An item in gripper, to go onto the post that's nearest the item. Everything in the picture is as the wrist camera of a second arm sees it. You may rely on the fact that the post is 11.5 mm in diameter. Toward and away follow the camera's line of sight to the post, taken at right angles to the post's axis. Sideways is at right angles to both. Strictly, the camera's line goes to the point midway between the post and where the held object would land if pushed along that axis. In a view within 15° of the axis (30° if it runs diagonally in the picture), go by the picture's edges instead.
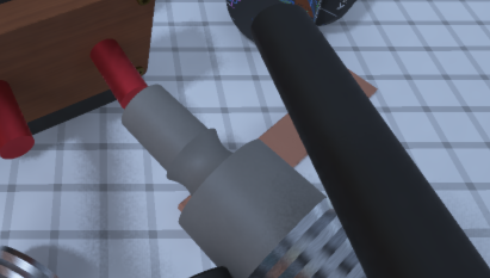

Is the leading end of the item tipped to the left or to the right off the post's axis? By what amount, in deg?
Left, 11 degrees

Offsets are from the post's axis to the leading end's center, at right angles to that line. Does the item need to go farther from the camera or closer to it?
Farther from the camera, by 12 mm.

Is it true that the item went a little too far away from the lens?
No

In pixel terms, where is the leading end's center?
(141, 105)

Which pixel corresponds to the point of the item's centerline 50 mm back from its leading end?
(275, 236)

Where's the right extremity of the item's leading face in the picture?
(161, 86)

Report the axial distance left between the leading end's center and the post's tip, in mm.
10 mm

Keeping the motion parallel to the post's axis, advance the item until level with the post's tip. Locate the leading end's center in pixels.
(126, 82)

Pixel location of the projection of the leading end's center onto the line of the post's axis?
(150, 119)

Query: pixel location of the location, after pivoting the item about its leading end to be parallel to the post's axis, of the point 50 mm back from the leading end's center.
(245, 260)
